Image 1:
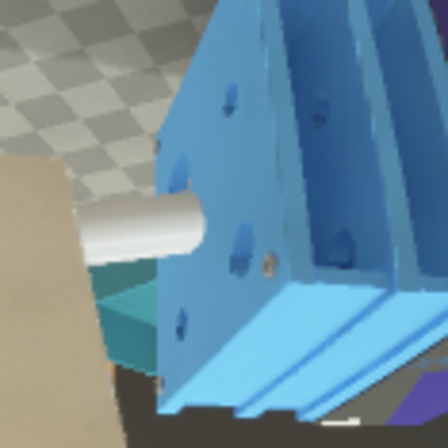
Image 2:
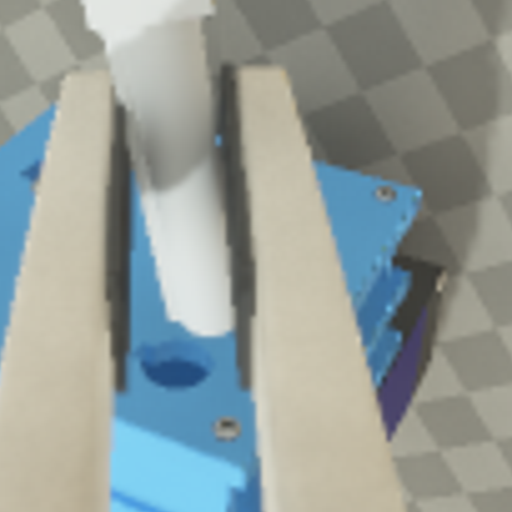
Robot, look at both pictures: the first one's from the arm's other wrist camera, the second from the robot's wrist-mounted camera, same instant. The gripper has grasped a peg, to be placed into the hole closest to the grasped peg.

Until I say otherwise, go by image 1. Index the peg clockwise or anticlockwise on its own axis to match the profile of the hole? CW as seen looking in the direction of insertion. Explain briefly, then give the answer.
Across its leading end, its midline runs from (191, 244) to (198, 191)
Matched to the hole, that would run from (186, 232) to (203, 203)
So it's rolled about 29° anticlockwise
So: Clockwise
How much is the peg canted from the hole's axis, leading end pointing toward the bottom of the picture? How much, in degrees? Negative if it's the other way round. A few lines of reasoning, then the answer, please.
Leading end at (195, 218)
10 mm back along its center line: (141, 224)
If it were straight, that would be at (140, 212)
The difference has a component of 11.9 px toward the bottom of the picture
At about 5.71 px/mm, that's 11.9 / 5.71 = 2.1 mm
Its tail end leans asin(2.1 / 10) = 12° that way, so its leading end points toward the top of the picture
So: -12
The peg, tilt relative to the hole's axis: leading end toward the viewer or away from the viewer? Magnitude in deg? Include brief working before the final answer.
If it were straight, the peg would be seen about 74° from end-on
It's seen about 70° from end-on
Its tail end leans 74 - 70 = 4° toward the viewer, so its leading end points away from the viewer
So: Away, 4°
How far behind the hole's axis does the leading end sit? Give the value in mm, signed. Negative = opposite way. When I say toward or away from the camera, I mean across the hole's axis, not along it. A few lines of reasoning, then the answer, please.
Image 1: leading end at (195, 218), hole at (243, 249)
Image 2: leading end at (212, 311), hole at (177, 363)
Let g be the gap along the axis, d the offset away from image 1's camera, and s the offset downward in image 1
s ≈ -4.7 mm
In image 1 it looks 9.1 mm out along the axis: 0.94 g + 0.33 d + 0.01 s = 9.1
In image 2 it looks 5.4 mm across the axis (right is positive): -0.54 d - 0.84 s = 5.4
Solving: g = 10.7 mm, d = -2.7 mm
So: -2.7
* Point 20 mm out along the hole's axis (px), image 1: (137, 239)
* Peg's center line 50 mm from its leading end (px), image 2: (163, 52)
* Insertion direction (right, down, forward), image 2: [0.01, 0.89, 0.46]
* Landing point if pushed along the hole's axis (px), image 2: (212, 361)
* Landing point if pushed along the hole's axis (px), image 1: (250, 224)
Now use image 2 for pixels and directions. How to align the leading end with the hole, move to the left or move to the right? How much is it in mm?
Left, 5.4 mm
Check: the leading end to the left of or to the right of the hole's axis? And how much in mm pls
Right, 5.4 mm
